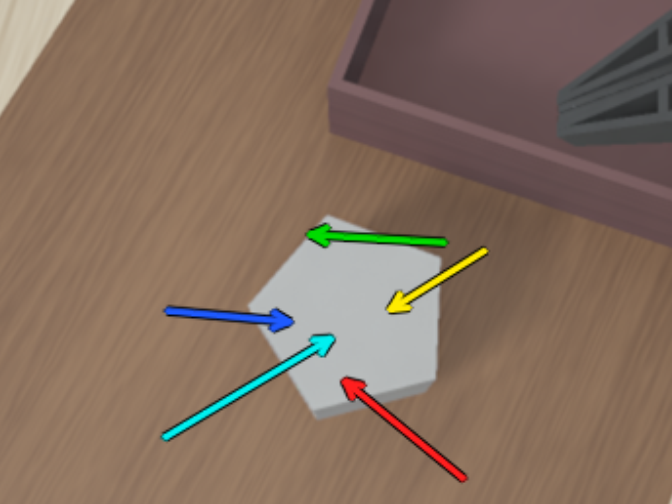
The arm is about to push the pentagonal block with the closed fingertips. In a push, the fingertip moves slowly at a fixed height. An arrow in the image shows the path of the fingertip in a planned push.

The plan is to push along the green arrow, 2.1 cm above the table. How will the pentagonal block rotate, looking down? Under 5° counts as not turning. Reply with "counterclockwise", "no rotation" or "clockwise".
counterclockwise
